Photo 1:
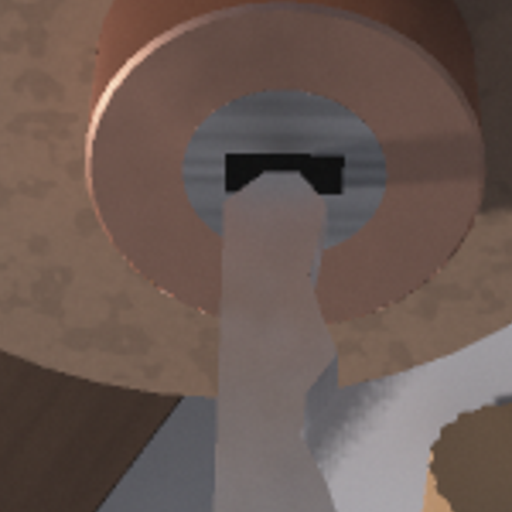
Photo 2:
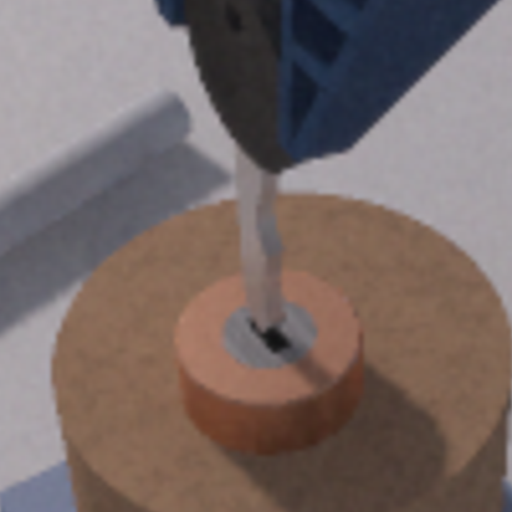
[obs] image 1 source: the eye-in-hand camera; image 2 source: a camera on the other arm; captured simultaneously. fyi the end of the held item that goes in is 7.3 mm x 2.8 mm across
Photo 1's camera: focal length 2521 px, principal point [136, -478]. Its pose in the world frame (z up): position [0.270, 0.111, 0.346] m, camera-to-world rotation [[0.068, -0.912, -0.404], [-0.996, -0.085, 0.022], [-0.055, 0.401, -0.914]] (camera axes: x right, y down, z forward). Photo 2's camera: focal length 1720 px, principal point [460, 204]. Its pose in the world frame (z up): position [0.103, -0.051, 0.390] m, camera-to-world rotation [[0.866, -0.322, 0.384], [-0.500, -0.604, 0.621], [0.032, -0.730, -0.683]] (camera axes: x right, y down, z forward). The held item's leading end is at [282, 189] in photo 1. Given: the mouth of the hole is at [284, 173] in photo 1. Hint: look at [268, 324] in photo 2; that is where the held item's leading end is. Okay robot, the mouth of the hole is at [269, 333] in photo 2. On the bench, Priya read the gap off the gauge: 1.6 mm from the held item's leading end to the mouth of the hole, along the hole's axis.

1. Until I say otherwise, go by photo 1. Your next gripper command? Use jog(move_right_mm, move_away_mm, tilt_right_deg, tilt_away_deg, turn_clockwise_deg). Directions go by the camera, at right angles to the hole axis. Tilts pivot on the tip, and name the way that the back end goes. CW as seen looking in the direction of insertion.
jog(0.2, 0.0, 0, 0, 0)
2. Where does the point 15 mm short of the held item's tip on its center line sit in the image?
[281, 353]
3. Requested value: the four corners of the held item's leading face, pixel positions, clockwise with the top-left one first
[265, 171], [299, 172], [298, 207], [265, 207]
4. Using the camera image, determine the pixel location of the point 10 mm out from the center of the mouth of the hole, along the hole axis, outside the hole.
[284, 277]
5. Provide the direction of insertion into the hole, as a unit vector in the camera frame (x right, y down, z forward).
[0.05, -0.40, 0.91]
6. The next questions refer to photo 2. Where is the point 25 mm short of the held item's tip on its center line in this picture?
[259, 192]
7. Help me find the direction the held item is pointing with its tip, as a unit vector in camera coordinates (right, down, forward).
[-0.03, 0.73, 0.68]
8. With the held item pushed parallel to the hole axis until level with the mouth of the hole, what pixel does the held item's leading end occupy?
[268, 332]
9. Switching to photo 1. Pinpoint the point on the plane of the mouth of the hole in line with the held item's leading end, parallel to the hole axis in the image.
[282, 173]
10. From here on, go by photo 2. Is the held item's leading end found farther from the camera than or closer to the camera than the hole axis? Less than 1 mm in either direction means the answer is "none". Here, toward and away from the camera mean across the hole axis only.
none
